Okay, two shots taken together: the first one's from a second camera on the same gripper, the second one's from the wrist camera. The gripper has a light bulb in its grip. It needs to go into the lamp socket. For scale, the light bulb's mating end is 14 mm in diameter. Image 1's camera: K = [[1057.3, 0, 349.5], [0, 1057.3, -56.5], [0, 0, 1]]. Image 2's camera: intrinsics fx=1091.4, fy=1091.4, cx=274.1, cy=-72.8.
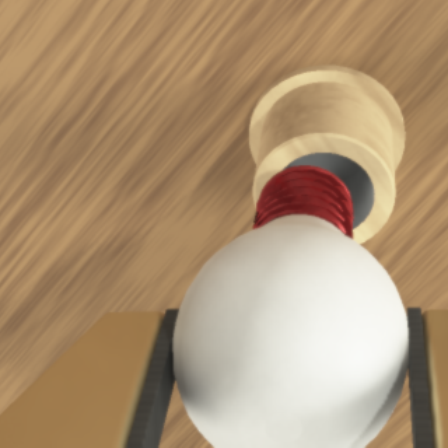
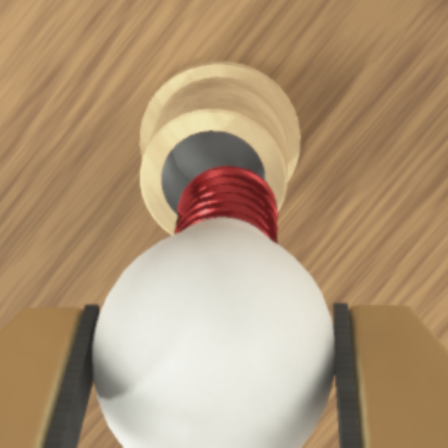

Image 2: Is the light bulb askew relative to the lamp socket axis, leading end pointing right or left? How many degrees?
Left, 1 degree
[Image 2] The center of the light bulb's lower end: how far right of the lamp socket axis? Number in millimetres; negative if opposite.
+2.7
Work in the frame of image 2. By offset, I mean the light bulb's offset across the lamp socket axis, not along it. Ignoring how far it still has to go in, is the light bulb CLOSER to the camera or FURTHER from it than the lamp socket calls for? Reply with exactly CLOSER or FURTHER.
FURTHER
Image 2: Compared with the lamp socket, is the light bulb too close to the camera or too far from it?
Too far
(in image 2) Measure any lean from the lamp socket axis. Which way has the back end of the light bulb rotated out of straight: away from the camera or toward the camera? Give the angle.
Away from the camera, 6°
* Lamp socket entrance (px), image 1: [324, 195]
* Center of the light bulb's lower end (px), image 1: [305, 206]
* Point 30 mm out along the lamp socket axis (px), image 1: [316, 344]
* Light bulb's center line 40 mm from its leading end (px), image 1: [286, 402]
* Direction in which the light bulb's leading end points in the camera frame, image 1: [0.01, -0.28, 0.96]
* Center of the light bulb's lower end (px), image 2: [228, 208]
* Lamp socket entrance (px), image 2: [213, 180]
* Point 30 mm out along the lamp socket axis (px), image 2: [195, 284]
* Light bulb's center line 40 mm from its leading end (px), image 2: [208, 413]
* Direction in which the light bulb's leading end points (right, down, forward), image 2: [0.01, -0.28, 0.96]
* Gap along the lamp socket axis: 5.2 mm
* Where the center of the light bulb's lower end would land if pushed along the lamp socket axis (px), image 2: [230, 192]
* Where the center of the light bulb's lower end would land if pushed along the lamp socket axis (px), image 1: [307, 184]
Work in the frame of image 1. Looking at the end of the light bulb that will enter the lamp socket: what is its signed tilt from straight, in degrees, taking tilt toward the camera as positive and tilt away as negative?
-6°
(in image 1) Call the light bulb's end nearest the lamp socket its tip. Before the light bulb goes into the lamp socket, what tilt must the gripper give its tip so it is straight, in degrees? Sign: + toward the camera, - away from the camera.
+6°
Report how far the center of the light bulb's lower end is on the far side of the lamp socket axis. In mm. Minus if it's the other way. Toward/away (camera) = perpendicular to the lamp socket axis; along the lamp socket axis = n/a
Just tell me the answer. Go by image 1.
-1.7
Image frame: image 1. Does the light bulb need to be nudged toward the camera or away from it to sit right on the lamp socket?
Away from it
